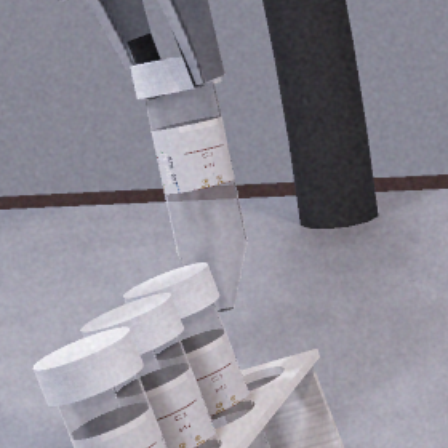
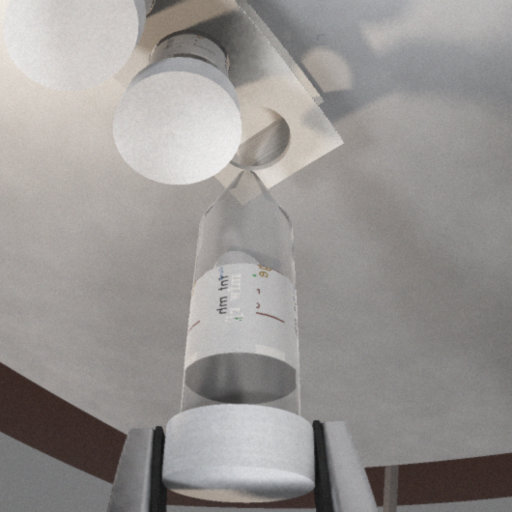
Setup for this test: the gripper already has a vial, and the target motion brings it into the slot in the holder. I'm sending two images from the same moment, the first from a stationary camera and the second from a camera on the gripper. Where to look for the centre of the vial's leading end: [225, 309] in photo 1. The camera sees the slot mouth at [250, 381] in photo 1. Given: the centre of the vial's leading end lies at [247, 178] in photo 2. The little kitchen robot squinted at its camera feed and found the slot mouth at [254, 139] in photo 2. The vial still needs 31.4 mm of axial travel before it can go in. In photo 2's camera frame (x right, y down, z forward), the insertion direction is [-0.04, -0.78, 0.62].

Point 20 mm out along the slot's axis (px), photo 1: [232, 335]
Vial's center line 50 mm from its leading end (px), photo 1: [199, 185]
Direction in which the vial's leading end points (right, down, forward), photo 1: [0.20, 0.98, 0.08]
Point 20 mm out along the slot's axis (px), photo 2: [257, 163]
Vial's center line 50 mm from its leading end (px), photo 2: [243, 297]
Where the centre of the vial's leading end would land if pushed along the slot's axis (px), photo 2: [243, 137]
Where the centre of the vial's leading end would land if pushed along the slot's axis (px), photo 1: [253, 383]

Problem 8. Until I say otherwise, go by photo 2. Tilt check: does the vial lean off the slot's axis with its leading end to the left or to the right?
Right

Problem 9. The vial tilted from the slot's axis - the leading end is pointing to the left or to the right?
Right

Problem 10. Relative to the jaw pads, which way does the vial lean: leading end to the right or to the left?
Right

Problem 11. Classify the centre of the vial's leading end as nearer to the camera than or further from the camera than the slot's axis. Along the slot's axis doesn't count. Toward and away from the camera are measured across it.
Nearer

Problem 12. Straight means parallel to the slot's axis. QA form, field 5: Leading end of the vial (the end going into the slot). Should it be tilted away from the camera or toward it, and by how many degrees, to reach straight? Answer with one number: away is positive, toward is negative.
8°

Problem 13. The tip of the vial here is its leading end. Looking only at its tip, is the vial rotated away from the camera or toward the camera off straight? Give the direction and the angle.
Toward the camera, 8°

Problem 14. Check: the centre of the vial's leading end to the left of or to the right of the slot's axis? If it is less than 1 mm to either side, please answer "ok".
Left

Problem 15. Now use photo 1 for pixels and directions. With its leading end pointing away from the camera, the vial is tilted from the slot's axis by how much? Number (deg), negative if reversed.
-1

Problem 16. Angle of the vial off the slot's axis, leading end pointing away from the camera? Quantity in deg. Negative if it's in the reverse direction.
-1
